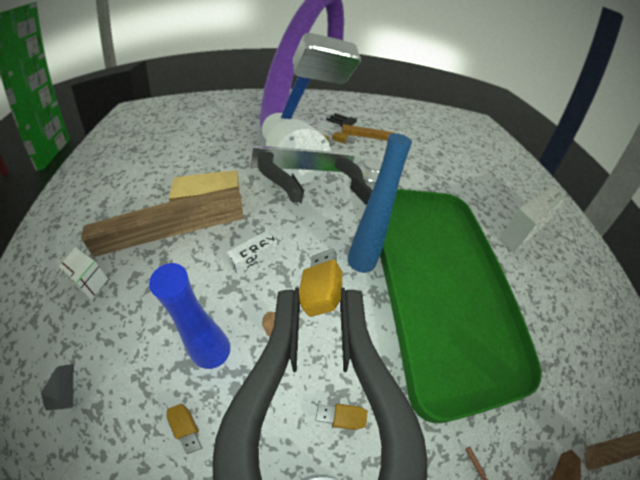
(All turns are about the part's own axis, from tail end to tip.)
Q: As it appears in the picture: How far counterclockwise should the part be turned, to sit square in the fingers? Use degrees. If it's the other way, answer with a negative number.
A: -28.6
